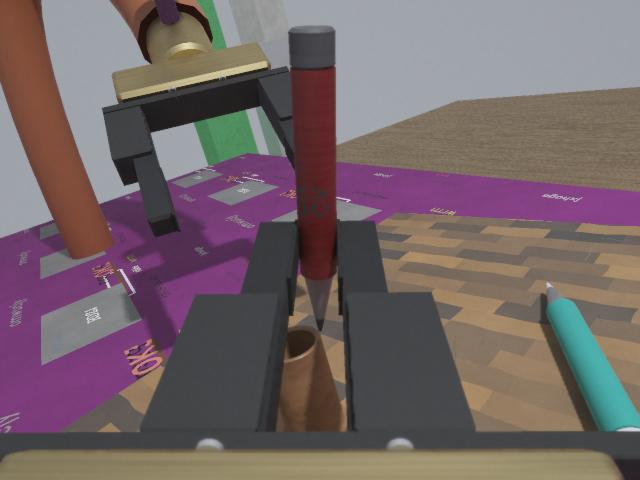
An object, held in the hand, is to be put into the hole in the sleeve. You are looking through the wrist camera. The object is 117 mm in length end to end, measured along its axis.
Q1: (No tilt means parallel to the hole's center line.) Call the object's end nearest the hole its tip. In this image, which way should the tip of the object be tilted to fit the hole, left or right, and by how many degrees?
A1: Right, 11.2 degrees
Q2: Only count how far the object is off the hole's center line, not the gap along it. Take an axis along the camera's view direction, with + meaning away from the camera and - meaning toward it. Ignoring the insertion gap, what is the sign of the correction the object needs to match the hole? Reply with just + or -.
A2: +
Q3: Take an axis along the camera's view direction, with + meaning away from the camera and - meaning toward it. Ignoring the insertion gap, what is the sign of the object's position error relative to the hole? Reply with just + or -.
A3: -
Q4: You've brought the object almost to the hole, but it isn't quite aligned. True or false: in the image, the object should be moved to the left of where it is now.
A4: True
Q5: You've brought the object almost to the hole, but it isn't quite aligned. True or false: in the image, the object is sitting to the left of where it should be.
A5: False
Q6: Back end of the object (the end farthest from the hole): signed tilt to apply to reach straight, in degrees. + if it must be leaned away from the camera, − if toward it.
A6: 10.1°
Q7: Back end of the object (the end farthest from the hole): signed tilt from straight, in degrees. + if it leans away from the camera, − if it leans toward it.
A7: -10.1°
